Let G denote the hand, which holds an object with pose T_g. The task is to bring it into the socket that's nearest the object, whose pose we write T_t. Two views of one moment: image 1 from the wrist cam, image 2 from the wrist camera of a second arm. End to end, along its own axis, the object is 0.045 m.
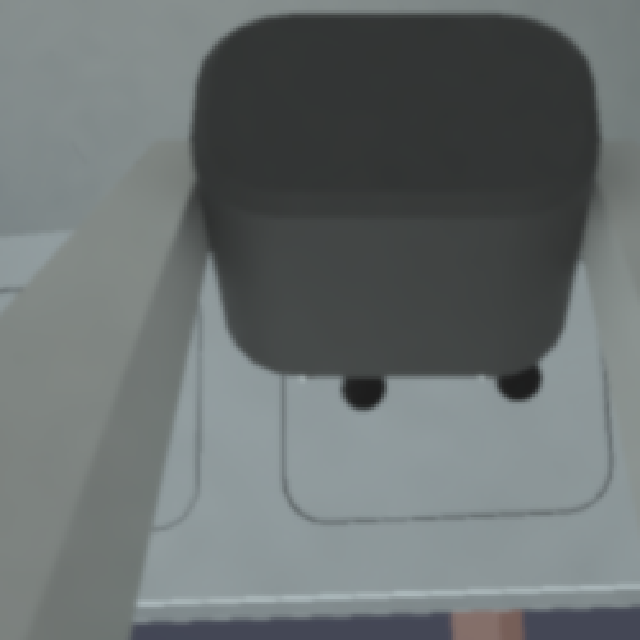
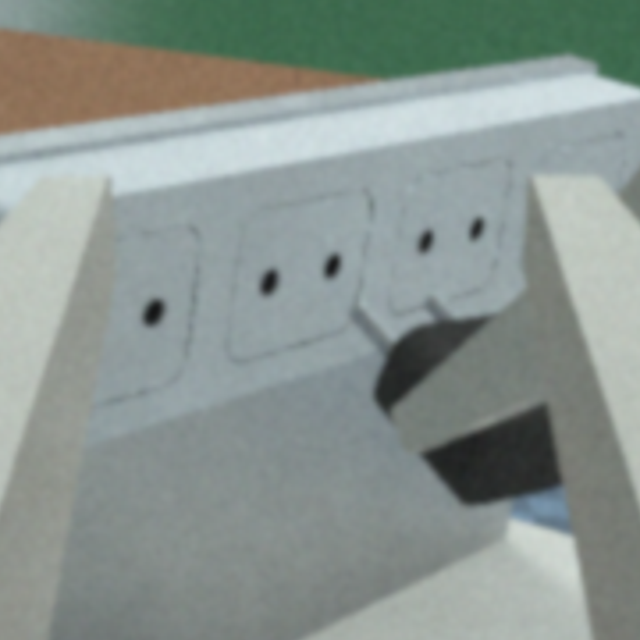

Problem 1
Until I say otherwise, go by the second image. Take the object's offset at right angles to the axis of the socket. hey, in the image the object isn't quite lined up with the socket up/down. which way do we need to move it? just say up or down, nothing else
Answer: down
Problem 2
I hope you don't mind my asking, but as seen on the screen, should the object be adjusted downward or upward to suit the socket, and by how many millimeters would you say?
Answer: Downward, 2 mm
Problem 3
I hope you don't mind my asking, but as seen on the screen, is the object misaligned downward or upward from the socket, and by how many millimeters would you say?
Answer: Upward, 2 mm
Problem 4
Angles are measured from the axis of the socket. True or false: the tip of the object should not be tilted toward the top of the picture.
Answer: True
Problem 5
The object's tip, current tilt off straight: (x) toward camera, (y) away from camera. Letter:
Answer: y
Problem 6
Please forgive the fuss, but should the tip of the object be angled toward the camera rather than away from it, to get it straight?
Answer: Yes
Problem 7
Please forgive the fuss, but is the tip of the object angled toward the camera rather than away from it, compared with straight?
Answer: No
